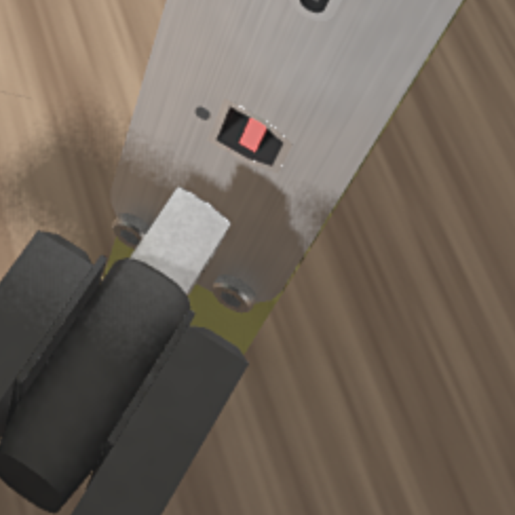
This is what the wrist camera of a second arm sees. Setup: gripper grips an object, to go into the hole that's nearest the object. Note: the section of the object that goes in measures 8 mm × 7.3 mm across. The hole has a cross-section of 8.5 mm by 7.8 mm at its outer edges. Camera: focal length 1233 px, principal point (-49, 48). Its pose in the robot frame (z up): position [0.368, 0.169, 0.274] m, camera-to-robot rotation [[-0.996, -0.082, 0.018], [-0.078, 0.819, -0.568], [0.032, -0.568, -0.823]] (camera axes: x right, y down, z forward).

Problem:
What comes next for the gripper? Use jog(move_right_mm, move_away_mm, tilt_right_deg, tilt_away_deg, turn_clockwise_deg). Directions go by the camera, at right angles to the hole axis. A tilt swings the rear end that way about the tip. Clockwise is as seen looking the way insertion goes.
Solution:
jog(0.0, 0.0, 0, 0, 0)
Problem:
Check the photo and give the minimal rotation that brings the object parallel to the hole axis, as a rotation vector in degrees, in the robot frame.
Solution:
[0, 0, 0]
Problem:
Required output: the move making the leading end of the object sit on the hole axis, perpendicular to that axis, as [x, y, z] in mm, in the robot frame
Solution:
[0.0, 0.0, 0.0]
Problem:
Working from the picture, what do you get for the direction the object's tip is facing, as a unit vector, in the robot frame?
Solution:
[-0.51, -0.86, 0.00]
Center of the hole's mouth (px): (250, 138)
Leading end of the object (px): (199, 216)
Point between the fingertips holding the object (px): (135, 316)
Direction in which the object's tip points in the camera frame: [0.57, -0.66, 0.48]
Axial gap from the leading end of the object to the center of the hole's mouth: 13 mm
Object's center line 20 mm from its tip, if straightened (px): (115, 345)
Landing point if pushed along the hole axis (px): (250, 138)
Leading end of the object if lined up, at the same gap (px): (199, 216)
